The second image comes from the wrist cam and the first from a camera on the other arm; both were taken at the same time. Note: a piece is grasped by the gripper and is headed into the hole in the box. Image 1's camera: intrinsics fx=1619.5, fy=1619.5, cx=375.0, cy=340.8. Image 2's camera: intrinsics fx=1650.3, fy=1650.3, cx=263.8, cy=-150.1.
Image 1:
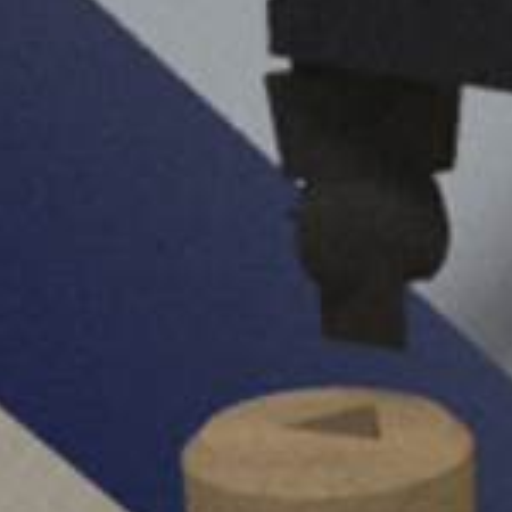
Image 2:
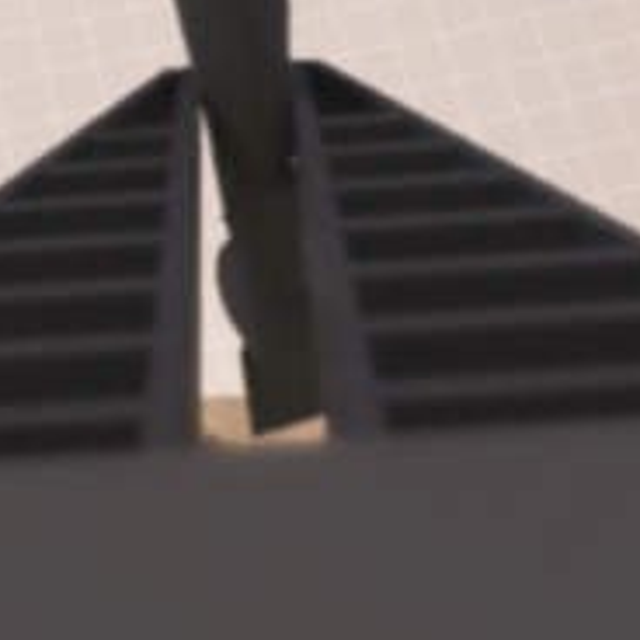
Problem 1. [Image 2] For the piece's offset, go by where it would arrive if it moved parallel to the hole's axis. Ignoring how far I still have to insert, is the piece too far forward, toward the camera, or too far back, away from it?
It's too far forward.

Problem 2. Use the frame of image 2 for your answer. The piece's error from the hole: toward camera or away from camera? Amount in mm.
Toward camera, 2.3 mm.

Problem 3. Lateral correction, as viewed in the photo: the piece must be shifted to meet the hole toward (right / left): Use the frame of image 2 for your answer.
Left

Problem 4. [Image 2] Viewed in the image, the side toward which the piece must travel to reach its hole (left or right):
Left

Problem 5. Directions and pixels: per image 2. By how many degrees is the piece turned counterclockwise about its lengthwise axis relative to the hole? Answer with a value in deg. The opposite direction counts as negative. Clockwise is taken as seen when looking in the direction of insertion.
-1

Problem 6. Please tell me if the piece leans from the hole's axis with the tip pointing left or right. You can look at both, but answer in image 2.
right

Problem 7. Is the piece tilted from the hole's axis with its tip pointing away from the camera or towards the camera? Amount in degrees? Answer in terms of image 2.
1° away

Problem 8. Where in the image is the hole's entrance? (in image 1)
[342, 421]

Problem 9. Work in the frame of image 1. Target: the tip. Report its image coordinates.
[377, 336]

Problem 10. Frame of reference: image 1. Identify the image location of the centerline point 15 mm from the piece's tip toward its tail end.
[370, 192]

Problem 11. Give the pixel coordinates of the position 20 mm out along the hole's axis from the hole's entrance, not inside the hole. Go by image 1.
[331, 222]

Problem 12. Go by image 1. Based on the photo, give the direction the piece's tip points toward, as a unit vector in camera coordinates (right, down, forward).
[0.05, 0.94, 0.35]

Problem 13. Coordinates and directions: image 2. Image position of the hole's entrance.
[230, 465]

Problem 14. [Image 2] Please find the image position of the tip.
[289, 411]

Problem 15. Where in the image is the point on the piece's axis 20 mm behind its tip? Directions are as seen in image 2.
[262, 227]

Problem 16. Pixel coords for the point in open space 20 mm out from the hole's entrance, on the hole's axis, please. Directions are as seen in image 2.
[218, 283]

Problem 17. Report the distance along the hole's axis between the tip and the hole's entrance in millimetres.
7.0 mm

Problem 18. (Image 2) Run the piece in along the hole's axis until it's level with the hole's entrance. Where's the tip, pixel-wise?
[293, 474]

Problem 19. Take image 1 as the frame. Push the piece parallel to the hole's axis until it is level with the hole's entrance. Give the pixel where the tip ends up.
[380, 402]
